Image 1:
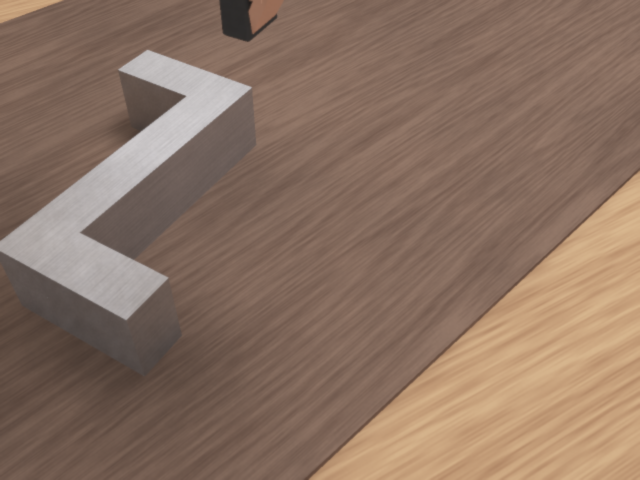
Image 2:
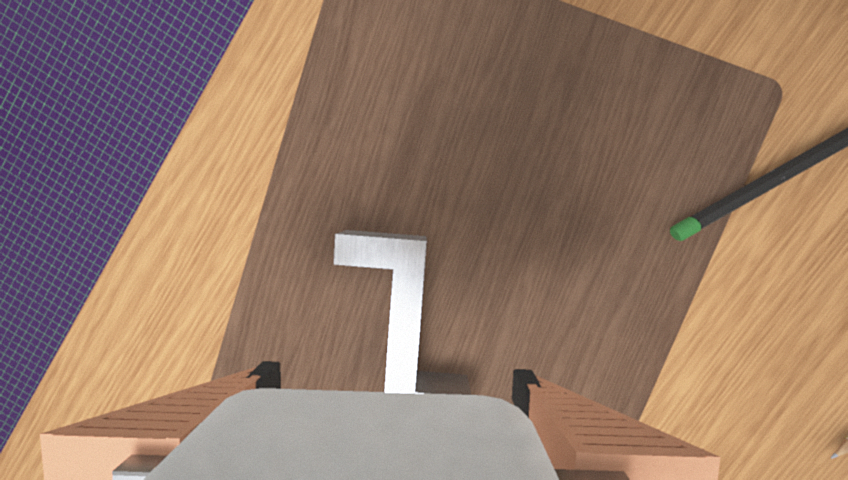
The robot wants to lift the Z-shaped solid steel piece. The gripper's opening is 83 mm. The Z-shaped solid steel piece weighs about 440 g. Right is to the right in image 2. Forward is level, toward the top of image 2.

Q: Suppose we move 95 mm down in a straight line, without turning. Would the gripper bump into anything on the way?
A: Yes.
